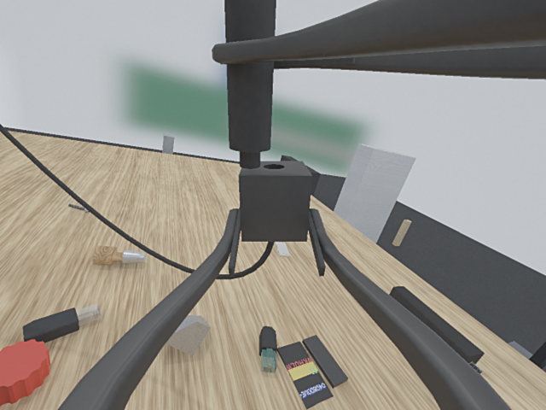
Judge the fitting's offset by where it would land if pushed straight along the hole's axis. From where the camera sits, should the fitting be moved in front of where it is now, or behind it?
behind

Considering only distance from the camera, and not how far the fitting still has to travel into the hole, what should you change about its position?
Move it farther from the camera

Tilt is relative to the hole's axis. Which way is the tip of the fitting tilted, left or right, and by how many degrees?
Left, 2 degrees

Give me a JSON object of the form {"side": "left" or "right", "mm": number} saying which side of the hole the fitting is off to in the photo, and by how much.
{"side": "left", "mm": 9}
